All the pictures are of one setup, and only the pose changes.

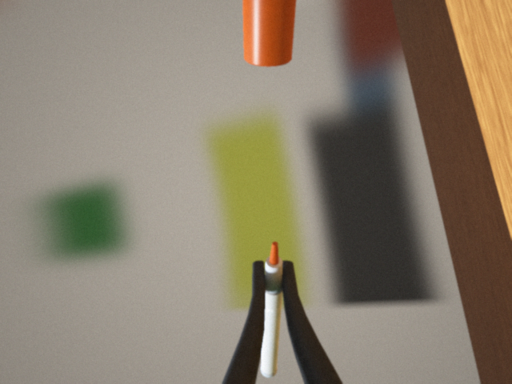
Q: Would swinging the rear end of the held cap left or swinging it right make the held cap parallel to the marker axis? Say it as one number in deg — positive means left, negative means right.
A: 1
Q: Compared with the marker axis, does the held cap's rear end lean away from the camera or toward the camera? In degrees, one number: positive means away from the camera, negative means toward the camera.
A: -8
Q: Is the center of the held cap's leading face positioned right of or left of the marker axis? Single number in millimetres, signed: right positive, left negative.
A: -4
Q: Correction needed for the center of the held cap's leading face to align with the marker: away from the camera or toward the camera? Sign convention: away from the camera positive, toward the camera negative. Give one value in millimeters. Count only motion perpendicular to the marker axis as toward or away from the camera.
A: 0
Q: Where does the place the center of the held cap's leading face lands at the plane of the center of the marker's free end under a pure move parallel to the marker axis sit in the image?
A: (264, 243)

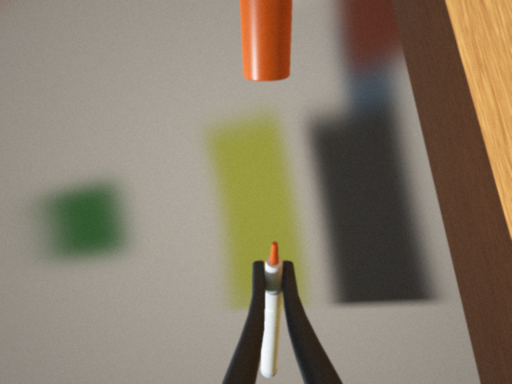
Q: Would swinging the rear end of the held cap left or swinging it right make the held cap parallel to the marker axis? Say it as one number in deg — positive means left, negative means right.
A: -1
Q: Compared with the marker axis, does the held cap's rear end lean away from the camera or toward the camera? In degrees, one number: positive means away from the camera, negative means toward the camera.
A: 0
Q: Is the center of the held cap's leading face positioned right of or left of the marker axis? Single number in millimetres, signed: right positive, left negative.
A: -4
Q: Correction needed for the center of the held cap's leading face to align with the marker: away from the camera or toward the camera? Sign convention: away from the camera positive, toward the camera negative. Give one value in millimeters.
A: 0
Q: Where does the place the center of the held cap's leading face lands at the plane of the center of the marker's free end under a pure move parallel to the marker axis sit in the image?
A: (263, 243)

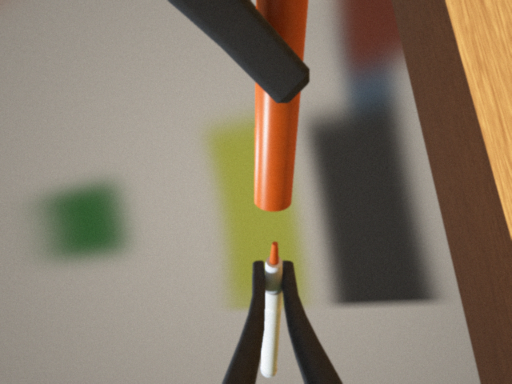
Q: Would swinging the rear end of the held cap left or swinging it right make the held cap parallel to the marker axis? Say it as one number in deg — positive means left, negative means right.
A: 0
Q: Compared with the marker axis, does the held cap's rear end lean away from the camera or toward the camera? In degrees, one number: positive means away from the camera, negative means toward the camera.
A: 3
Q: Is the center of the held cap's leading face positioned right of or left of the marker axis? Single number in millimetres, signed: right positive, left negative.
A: -1
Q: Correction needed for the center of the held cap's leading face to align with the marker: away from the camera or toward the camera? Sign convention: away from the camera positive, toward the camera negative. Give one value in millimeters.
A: 2
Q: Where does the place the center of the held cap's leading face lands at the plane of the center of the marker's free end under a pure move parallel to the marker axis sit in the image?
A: (270, 247)

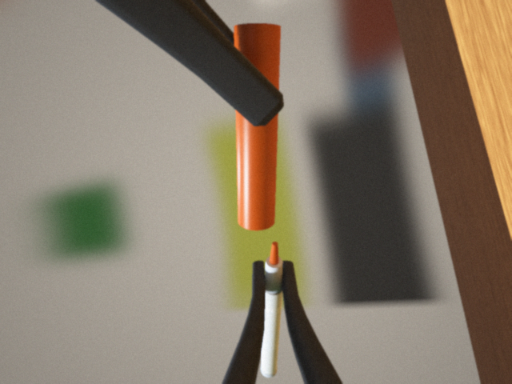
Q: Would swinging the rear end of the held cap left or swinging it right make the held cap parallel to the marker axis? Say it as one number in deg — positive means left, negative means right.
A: 0
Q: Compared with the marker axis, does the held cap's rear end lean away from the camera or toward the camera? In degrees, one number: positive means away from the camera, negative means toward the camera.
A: 11
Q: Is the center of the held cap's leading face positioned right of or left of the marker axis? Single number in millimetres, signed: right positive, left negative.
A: -6
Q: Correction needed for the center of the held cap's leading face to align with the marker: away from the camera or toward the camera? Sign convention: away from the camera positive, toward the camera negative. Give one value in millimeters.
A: 5
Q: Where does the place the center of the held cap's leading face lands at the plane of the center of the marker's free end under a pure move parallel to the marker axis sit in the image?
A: (256, 254)

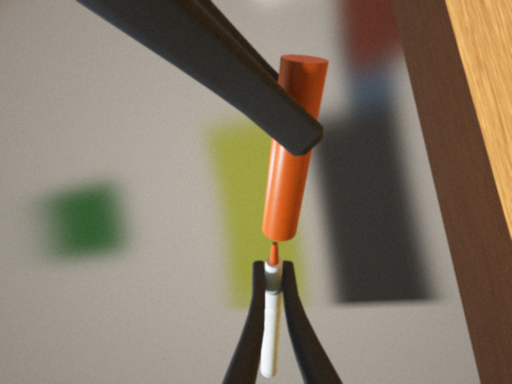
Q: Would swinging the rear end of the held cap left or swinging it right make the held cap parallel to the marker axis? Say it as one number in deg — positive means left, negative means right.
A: 4
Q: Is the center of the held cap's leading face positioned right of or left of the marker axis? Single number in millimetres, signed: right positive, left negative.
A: 1
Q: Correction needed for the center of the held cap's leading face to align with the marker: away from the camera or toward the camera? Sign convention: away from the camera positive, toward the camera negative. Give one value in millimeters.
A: 1
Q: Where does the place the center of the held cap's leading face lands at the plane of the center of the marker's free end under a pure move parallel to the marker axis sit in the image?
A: (278, 245)

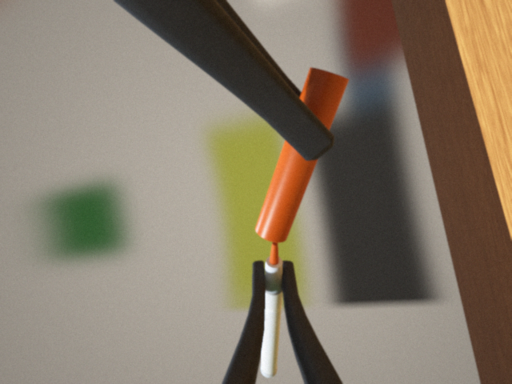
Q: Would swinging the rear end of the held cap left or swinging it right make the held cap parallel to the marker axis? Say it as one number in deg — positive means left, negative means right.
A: 16
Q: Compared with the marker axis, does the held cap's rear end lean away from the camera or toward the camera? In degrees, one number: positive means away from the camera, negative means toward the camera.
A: 13
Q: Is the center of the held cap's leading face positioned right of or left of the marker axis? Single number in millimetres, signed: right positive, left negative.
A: -2
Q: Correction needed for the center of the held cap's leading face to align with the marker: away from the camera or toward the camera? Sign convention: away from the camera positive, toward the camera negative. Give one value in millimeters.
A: 0
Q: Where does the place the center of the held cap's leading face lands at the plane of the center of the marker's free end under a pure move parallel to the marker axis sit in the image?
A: (270, 243)

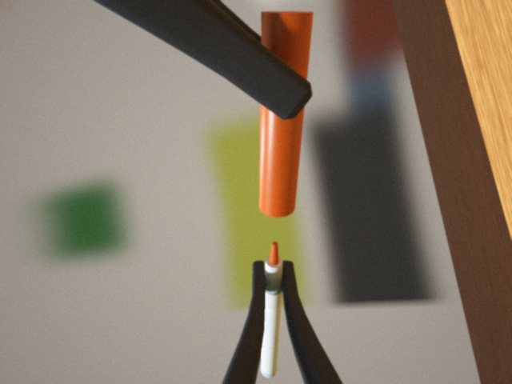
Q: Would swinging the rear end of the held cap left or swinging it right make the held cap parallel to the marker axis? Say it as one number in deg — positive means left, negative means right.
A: 0
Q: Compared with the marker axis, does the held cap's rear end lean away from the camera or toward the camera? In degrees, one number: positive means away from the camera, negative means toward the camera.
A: 0
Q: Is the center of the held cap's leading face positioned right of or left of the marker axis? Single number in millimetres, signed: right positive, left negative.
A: 0
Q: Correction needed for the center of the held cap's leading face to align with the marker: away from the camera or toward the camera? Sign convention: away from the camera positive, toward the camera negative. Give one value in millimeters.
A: 0
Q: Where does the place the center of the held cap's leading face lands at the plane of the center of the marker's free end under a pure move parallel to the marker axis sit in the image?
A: (275, 244)
